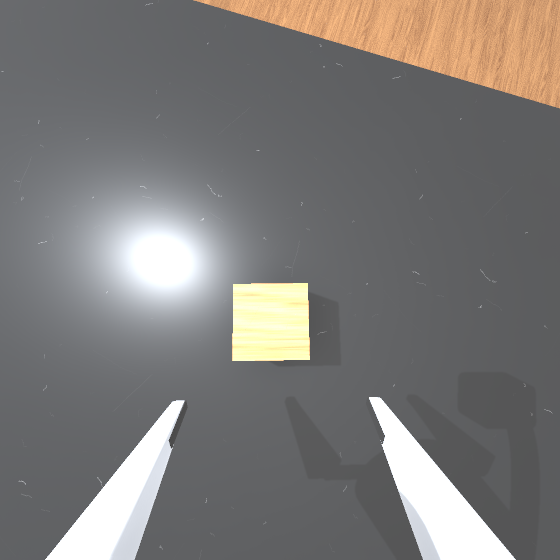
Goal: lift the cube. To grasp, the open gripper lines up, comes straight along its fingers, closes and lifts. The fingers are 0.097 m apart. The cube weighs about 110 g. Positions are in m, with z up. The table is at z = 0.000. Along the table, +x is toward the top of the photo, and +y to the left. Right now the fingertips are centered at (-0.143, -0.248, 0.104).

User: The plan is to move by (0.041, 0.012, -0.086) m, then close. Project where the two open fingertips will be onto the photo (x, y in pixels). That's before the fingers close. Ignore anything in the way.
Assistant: (211, 318) and (316, 317)

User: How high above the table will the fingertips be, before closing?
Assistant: 0.017 m

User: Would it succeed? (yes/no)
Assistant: yes
